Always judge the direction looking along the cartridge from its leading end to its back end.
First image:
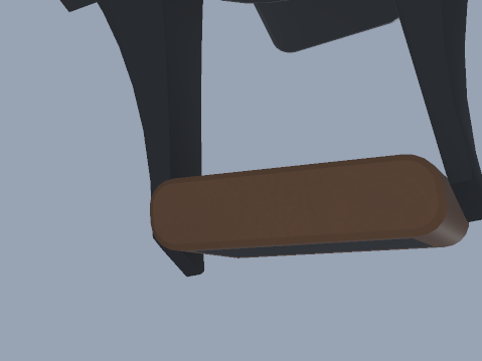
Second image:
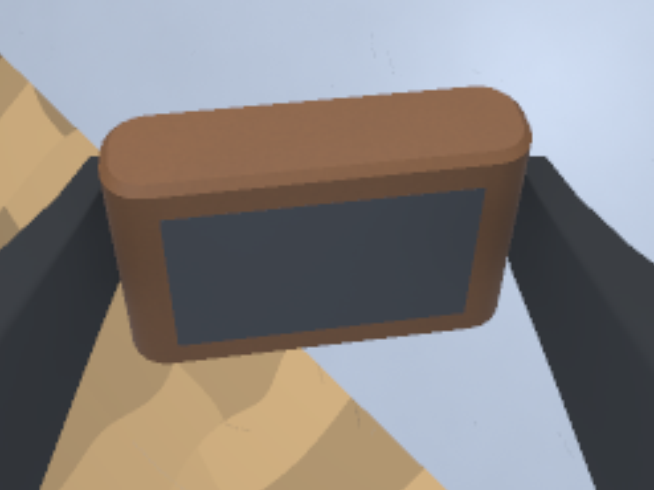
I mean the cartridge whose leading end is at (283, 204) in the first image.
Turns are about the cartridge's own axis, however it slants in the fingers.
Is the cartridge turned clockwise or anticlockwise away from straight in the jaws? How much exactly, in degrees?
clockwise, 7.6°
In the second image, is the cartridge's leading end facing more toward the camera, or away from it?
away
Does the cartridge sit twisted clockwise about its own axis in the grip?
yes
